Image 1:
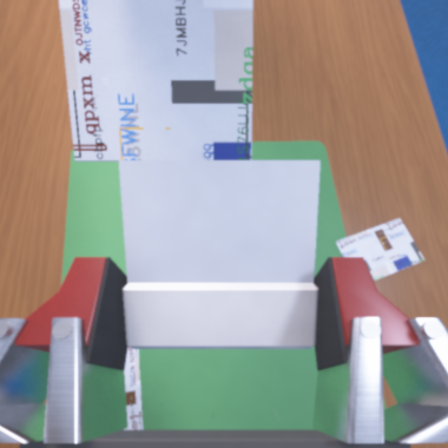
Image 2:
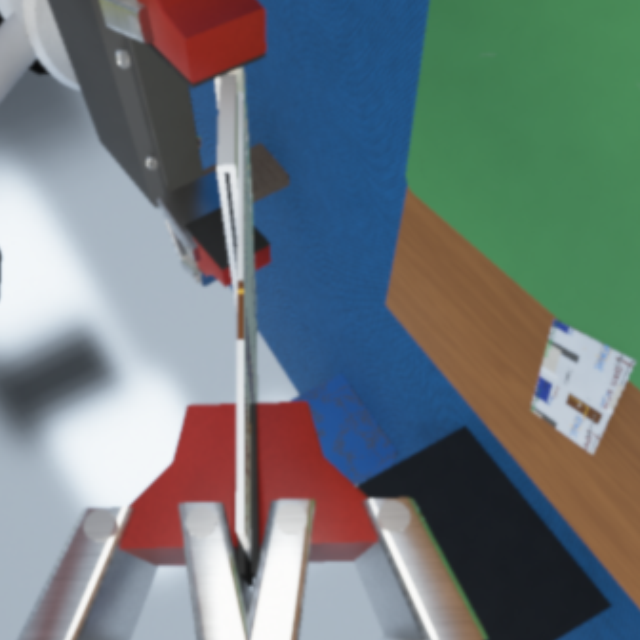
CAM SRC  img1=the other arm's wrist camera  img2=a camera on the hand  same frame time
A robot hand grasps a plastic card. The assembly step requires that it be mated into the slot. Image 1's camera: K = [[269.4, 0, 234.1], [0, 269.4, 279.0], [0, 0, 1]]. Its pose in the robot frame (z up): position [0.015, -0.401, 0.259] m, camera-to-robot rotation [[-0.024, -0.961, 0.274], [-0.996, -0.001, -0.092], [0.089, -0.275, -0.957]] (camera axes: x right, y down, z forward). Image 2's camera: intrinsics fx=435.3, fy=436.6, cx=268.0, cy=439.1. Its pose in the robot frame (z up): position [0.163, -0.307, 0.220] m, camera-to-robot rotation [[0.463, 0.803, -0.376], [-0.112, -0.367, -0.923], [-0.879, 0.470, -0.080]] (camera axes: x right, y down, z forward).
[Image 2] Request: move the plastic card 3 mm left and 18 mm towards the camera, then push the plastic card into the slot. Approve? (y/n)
No. That move goes the wrong way. Shift the plastic card 3 mm left and 18 mm away from the camera. Then push it straight in.

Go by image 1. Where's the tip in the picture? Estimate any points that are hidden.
(163, 161)

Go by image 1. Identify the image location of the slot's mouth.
(219, 162)

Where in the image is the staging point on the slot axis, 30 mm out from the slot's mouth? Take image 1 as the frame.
(218, 45)

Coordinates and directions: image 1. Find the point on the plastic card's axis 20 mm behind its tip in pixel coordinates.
(160, 89)

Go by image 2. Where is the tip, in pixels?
(249, 211)

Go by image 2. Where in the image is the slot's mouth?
(237, 260)

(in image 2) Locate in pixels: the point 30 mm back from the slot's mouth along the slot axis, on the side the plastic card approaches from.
(236, 347)

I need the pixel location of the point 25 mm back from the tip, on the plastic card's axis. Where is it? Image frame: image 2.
(249, 289)

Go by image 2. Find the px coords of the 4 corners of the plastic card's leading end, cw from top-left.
(238, 99), (243, 99), (255, 283), (252, 284)

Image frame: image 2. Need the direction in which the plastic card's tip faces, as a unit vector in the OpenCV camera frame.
[-0.02, -0.92, 0.39]

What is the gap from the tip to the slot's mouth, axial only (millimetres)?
1 mm

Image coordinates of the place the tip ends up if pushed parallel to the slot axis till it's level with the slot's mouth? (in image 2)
(249, 207)

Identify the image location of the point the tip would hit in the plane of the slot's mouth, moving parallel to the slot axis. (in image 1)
(163, 166)
